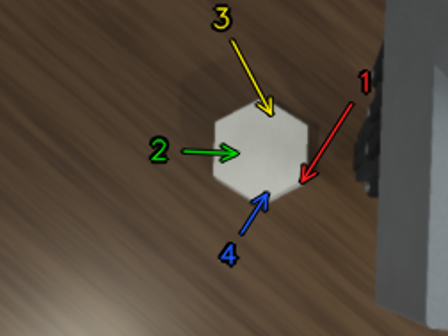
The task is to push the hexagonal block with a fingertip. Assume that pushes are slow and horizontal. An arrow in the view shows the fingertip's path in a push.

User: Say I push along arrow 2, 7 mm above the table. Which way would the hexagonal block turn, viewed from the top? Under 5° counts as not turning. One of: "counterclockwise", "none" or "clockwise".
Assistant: none
